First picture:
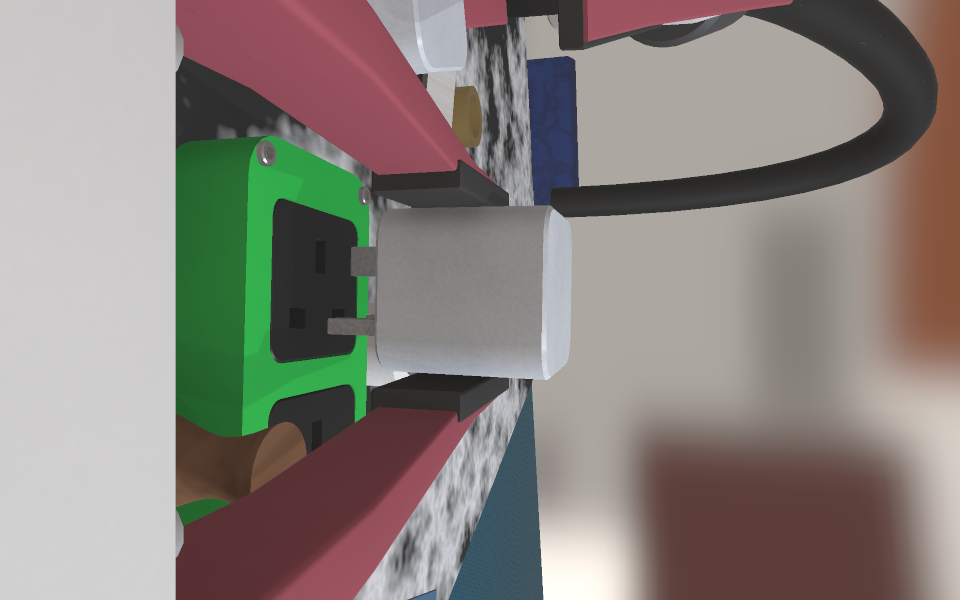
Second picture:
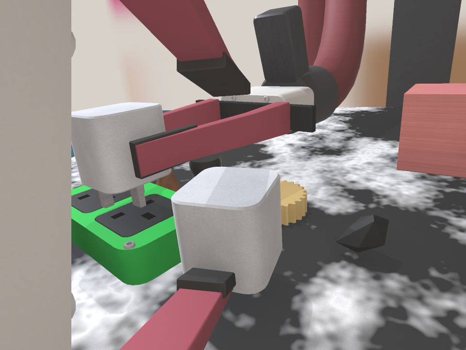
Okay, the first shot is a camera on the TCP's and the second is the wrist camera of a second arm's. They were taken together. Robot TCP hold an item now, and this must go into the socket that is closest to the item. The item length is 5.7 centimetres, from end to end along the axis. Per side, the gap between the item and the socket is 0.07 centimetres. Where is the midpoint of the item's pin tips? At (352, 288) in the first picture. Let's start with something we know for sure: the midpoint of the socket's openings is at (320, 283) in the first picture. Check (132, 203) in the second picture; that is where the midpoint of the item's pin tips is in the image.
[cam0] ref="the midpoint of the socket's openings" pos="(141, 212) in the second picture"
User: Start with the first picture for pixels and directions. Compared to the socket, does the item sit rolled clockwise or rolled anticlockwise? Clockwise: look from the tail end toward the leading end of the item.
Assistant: Anticlockwise
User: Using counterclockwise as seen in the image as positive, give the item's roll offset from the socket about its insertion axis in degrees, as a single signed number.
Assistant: 2
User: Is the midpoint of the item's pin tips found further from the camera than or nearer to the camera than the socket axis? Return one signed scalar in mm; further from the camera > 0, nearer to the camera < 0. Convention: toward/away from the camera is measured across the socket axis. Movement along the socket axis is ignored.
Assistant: +3.8
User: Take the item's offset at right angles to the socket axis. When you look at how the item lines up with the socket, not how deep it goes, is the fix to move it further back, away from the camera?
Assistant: No
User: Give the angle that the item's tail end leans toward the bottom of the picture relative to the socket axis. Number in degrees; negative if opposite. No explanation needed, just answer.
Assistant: +1
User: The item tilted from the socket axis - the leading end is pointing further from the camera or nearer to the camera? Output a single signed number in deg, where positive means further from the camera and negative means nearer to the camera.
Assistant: +1
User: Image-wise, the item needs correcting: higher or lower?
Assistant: Higher
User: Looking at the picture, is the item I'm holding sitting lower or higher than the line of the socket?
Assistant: lower
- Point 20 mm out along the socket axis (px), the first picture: (388, 283)
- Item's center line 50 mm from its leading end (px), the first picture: (531, 292)
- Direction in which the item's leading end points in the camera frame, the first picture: [-0.96, -0.02, 0.27]
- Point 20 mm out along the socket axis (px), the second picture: (135, 183)
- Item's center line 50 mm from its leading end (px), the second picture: (116, 121)
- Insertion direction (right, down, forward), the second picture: [0.08, 0.93, 0.36]
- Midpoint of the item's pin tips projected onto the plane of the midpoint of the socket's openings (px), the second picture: (135, 214)
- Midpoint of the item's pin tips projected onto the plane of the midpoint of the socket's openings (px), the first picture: (326, 288)
